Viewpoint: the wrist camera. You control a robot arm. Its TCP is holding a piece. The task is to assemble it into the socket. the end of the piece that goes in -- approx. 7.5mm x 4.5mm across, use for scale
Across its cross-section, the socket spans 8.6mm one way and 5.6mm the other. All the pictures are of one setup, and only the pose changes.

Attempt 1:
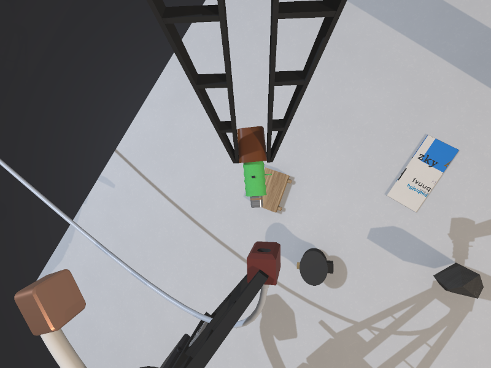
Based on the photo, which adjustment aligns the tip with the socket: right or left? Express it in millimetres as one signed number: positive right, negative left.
3.7
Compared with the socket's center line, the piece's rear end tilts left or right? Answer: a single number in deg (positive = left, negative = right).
3
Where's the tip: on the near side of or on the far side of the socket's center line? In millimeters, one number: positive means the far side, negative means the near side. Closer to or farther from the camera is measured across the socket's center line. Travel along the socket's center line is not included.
2.1
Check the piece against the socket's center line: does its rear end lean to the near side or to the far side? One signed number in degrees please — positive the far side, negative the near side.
5
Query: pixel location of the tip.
(257, 207)
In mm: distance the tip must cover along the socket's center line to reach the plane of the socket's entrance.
27.5 mm

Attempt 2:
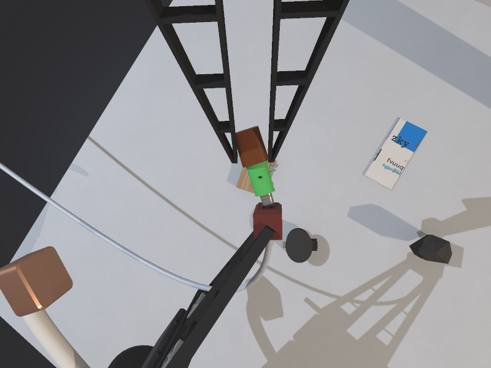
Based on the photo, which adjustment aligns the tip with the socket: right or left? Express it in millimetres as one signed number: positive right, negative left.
0.2
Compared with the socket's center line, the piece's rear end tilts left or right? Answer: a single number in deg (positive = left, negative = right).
15
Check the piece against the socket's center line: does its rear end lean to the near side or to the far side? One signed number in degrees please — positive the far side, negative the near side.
-7
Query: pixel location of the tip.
(268, 203)
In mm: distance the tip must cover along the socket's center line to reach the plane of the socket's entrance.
2.7 mm

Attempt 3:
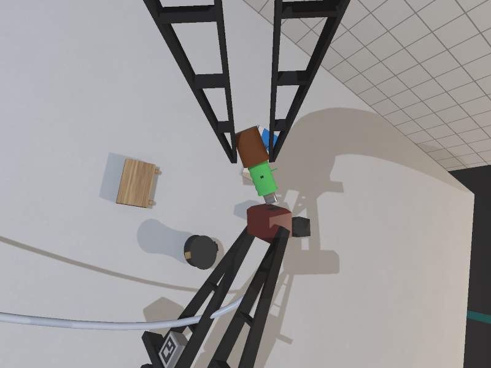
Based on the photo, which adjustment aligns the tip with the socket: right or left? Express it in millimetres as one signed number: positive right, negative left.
1.1
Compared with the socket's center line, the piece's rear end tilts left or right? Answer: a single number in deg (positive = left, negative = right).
18
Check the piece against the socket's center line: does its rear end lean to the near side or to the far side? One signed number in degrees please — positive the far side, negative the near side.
-8
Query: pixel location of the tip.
(271, 202)
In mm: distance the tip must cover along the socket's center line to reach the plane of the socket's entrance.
3.8 mm

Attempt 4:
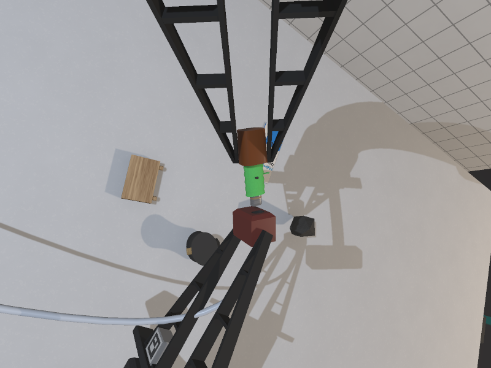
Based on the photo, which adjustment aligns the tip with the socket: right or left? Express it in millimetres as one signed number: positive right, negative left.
1.0
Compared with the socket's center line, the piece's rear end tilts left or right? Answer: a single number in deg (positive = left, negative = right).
3
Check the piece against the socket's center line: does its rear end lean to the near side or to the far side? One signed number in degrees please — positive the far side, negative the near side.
-8
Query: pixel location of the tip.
(256, 204)
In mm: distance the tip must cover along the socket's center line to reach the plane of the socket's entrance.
3.9 mm

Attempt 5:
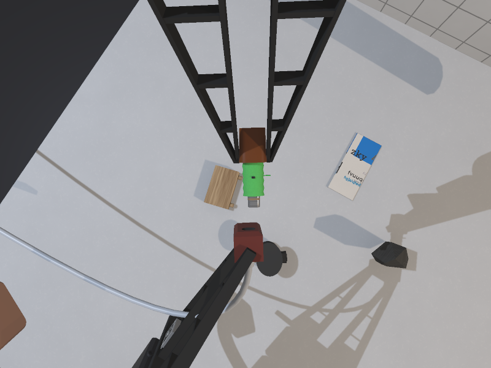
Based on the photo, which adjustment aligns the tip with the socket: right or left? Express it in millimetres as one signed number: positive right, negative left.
-3.8
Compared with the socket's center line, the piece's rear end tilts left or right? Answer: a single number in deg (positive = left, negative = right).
0
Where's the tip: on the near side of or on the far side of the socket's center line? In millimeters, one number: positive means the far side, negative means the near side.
0.0
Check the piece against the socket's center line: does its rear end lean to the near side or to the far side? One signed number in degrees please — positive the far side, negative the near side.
0
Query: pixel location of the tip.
(253, 206)
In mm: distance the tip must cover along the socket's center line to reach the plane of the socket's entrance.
14.1 mm

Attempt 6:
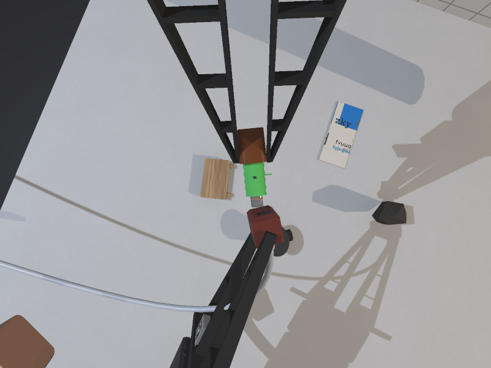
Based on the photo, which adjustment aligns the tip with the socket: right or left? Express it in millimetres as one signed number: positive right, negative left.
3.0
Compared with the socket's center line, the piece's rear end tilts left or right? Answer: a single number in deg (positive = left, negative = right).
-6
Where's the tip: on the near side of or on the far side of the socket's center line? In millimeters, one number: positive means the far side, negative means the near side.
0.1
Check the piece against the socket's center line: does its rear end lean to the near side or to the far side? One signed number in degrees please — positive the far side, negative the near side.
1
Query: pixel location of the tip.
(257, 206)
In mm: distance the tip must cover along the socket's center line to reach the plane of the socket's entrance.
5.0 mm

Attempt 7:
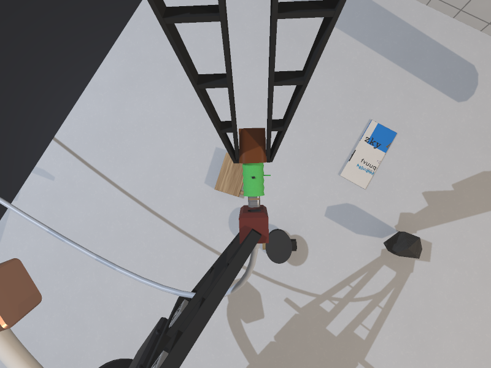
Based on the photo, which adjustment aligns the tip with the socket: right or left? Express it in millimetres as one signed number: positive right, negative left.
0.0
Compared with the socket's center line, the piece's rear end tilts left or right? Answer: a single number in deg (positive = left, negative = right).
0
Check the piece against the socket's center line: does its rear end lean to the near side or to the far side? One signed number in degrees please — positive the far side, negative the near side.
0
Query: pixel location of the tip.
(254, 206)
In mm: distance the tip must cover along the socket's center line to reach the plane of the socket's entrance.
2.6 mm

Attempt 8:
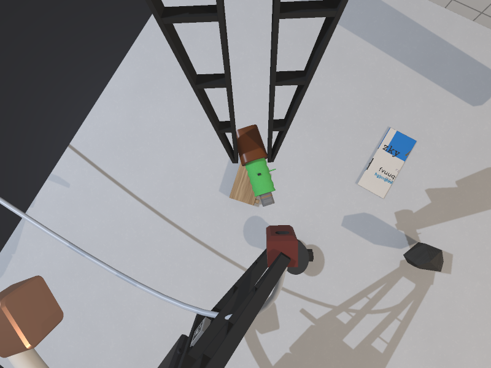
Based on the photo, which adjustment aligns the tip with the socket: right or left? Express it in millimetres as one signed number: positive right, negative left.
7.8
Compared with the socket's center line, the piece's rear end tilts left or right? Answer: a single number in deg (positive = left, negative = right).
17
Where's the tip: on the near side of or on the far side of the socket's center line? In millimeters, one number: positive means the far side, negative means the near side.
-0.8
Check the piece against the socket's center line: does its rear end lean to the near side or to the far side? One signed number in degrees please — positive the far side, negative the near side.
14
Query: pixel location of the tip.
(268, 205)
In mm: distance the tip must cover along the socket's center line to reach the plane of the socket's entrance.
17.5 mm
